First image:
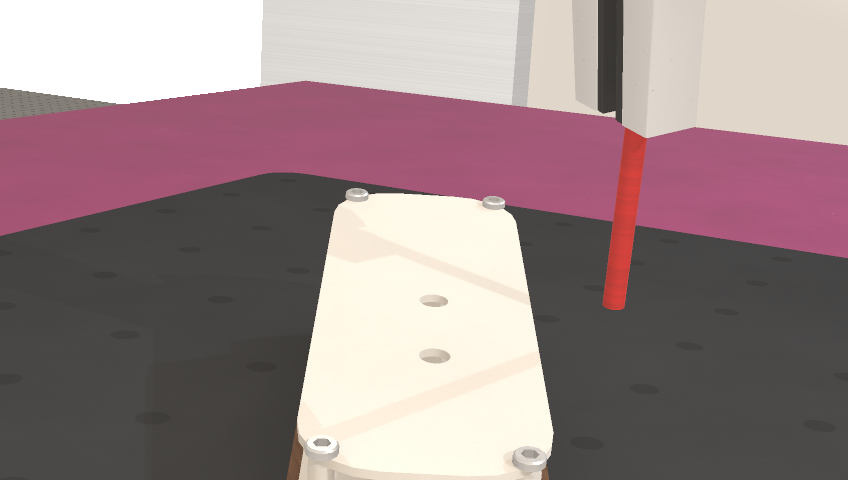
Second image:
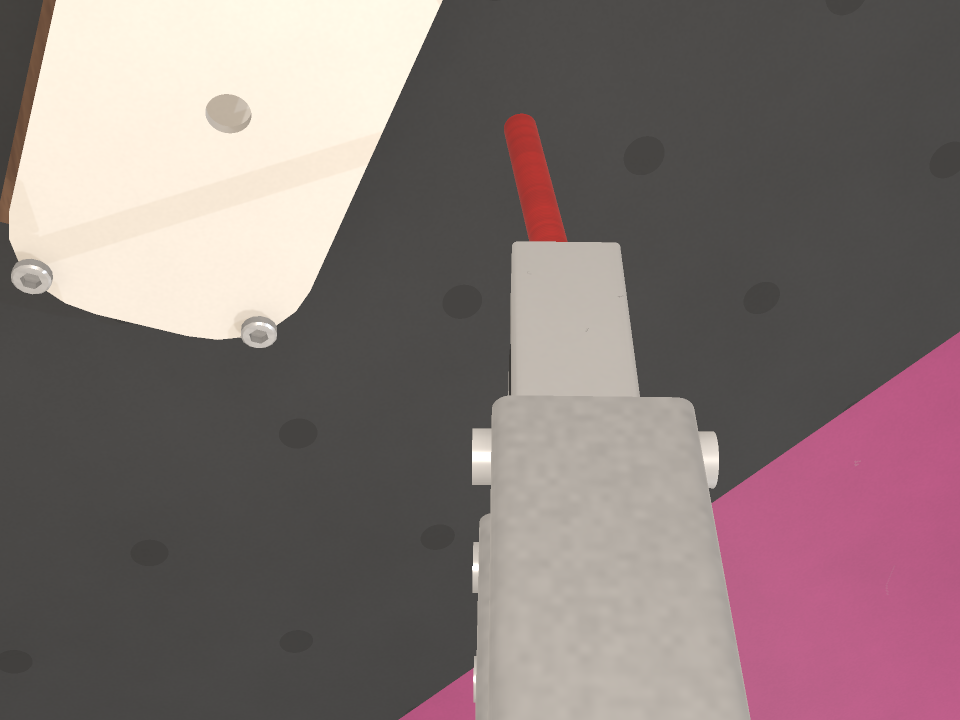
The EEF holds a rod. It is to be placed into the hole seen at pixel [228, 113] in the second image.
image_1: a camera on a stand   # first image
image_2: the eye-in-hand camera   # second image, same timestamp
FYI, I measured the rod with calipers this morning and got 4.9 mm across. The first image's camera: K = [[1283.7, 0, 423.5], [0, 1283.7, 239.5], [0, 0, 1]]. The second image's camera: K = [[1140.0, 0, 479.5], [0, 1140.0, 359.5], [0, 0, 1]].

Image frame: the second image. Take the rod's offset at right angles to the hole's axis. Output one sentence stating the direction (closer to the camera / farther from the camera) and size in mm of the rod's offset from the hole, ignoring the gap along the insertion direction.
The rod is 2 mm farther from the camera.
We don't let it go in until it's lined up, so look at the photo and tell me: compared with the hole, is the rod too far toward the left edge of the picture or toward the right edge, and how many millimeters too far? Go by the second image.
Toward the right edge, 43 mm
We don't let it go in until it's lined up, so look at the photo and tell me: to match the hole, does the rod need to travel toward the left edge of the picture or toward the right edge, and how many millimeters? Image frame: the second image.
Toward the left edge, 43 mm
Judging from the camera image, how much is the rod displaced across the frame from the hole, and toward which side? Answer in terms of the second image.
43 mm toward the right
